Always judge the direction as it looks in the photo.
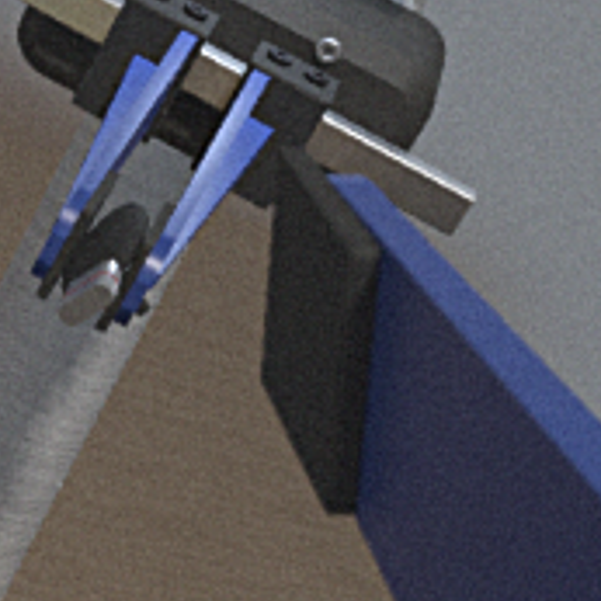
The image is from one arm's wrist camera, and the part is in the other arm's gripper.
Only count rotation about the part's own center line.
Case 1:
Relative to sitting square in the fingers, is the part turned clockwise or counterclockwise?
clockwise
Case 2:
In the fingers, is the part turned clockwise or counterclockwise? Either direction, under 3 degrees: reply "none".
clockwise
